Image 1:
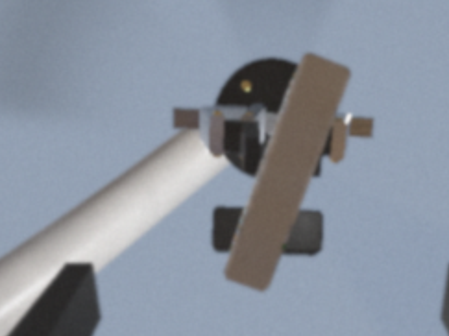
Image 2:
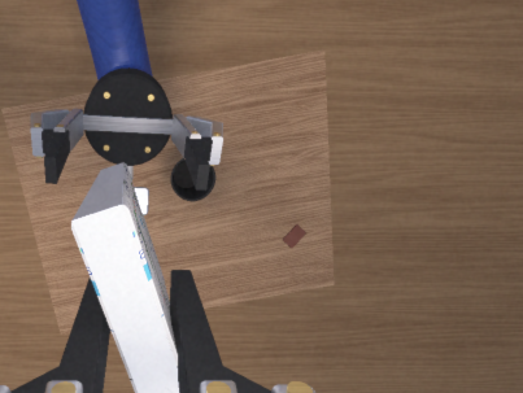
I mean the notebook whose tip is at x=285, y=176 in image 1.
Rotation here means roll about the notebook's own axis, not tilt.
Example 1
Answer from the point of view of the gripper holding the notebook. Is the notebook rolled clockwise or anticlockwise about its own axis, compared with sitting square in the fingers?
anticlockwise
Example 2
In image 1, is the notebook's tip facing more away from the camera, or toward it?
toward
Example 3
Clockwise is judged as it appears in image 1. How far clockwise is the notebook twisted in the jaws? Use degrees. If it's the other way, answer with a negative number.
18
